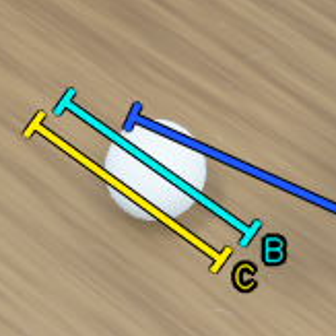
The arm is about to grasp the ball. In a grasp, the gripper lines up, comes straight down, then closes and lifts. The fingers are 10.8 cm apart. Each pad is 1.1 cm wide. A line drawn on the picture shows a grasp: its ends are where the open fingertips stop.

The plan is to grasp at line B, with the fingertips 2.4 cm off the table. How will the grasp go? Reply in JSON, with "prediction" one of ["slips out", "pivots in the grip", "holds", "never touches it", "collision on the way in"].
{"prediction": "holds"}
